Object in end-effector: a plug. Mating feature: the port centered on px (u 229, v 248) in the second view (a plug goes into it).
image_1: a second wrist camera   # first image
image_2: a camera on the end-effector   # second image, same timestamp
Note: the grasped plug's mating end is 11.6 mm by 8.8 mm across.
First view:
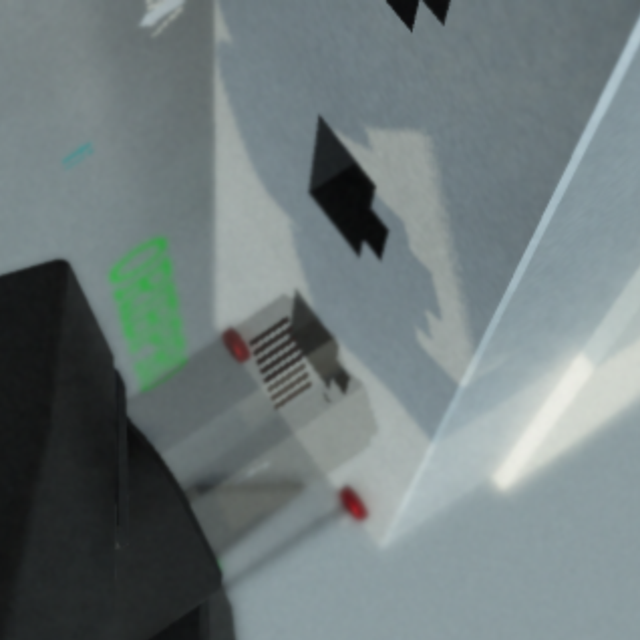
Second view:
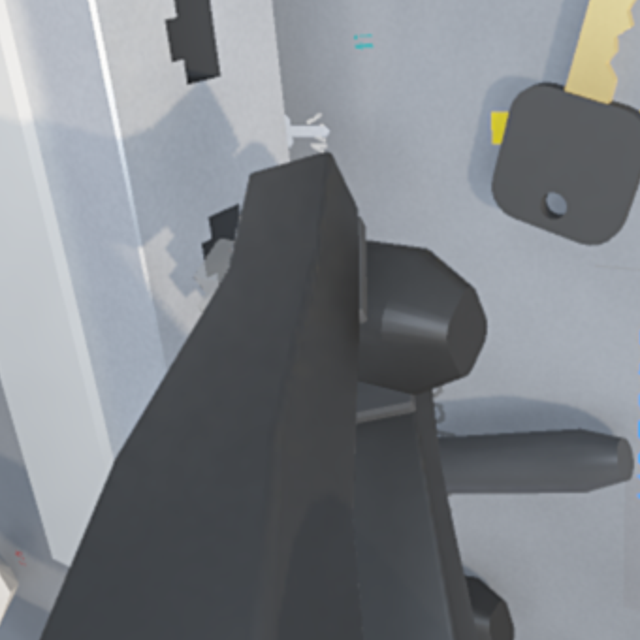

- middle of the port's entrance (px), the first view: [340, 189]
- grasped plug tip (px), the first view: [330, 369]
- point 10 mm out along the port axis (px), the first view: [230, 260]
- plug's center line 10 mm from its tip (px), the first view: [218, 445]
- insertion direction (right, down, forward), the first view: [0.83, -0.55, 0.07]
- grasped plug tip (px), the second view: [225, 285]
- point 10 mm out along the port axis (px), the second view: [282, 256]
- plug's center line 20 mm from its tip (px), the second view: [347, 309]
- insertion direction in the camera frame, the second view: [-0.84, -0.16, 0.52]
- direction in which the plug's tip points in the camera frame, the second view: [-0.83, -0.17, 0.53]
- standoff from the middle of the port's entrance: 9.0 mm
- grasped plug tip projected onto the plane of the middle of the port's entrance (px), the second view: [176, 276]
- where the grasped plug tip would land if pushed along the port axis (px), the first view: [431, 303]
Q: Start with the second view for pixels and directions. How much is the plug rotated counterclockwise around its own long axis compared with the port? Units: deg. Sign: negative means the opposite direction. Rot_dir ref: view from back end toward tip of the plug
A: 30
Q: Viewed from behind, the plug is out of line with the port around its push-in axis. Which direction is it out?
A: Counterclockwise
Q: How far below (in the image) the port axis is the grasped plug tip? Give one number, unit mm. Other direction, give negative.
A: 5.3
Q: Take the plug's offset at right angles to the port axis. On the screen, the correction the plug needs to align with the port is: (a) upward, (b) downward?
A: (a) upward
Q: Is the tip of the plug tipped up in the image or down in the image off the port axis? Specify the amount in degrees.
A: 0 degrees
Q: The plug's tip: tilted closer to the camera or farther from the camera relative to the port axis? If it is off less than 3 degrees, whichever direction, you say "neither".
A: neither
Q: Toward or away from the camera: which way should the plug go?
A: Away from the camera
